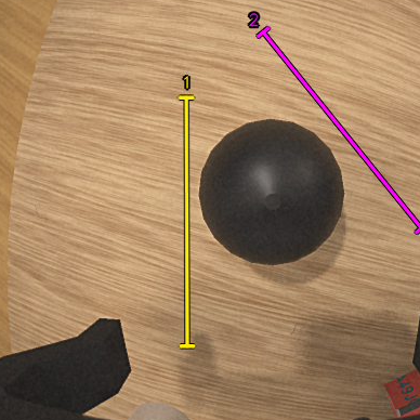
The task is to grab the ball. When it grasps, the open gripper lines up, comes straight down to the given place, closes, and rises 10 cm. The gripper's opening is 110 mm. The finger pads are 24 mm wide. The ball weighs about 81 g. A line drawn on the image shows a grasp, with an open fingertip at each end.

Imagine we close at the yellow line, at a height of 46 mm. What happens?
A finger catches its edge, and pushes it aside.
